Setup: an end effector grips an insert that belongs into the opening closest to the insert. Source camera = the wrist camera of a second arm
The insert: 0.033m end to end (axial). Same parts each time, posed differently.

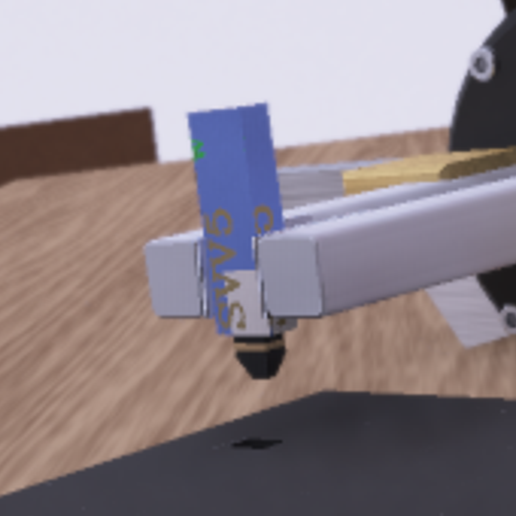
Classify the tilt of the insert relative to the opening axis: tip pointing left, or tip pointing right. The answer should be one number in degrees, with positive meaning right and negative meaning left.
+1
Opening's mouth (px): [256, 443]
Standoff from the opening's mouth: 7.5 mm

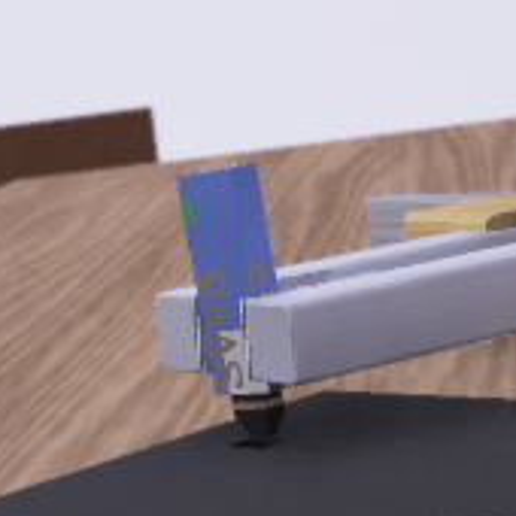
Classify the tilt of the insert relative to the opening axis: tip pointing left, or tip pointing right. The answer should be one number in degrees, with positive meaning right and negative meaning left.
+3
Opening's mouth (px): [256, 443]
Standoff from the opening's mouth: 0.2 mm

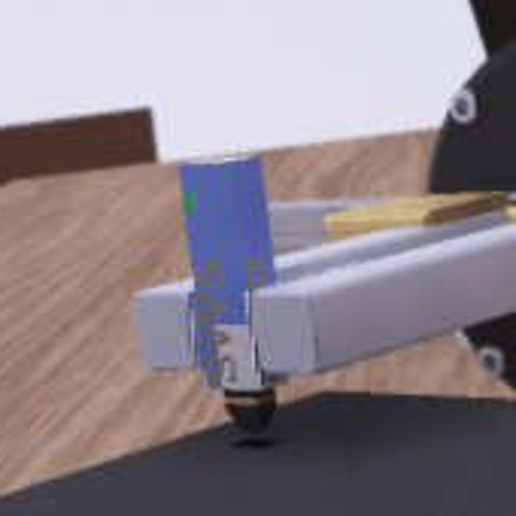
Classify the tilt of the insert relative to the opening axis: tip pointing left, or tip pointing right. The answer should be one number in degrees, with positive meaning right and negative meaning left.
0
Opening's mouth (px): [256, 443]
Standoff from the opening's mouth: 1.5 mm

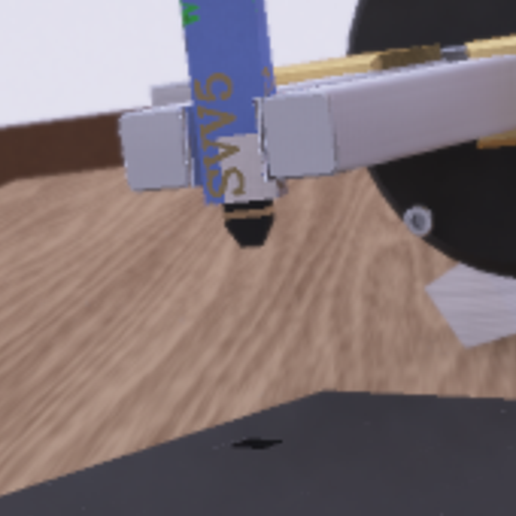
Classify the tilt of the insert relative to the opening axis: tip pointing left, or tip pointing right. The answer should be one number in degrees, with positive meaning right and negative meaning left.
0
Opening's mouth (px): [256, 443]
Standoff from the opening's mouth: 23.6 mm

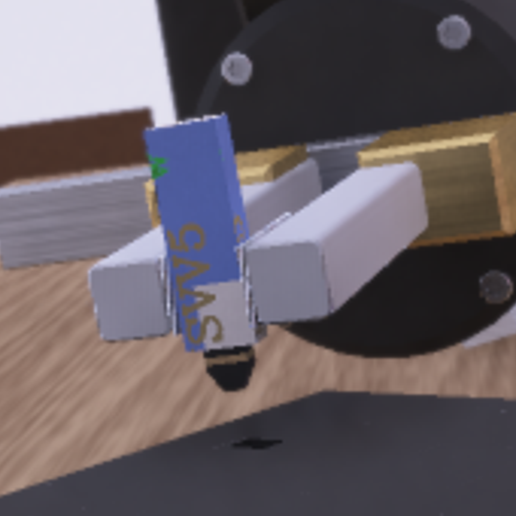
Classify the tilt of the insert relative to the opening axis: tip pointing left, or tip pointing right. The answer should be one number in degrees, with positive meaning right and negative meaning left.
+3
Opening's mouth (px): [256, 443]
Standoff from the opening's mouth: 6.5 mm

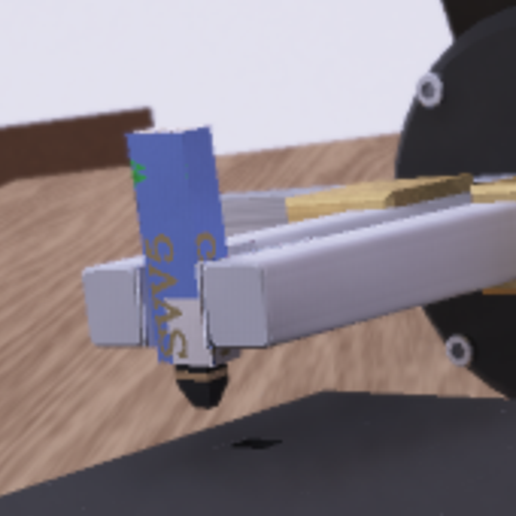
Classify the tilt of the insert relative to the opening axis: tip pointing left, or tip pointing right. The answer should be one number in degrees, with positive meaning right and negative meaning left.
0
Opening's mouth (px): [256, 443]
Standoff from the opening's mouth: 6.2 mm

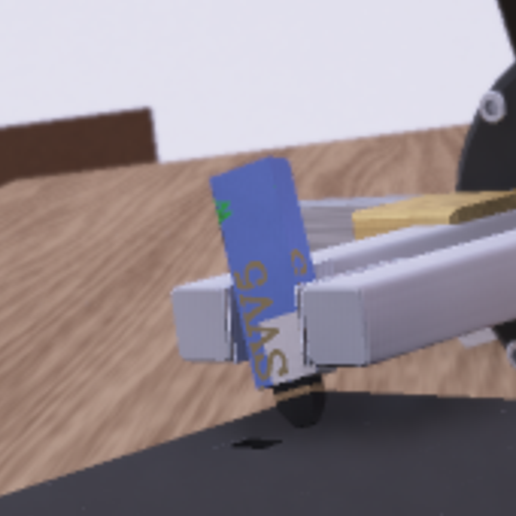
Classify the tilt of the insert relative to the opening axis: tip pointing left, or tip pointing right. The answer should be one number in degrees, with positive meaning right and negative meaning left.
+5
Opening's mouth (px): [256, 443]
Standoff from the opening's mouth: 0.6 mm

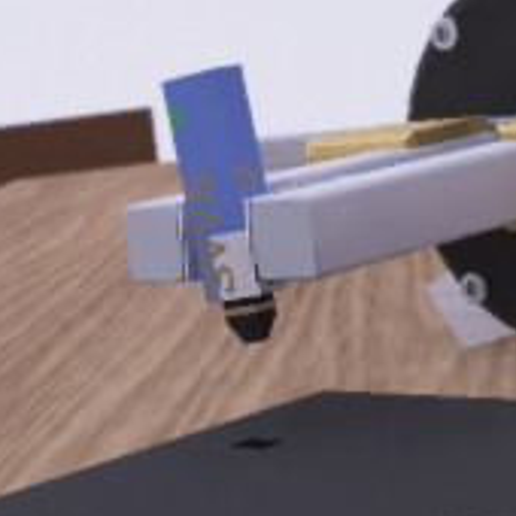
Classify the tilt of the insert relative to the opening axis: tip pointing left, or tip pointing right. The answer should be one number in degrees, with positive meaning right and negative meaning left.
+4
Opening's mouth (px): [256, 443]
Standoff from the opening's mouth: 12.1 mm
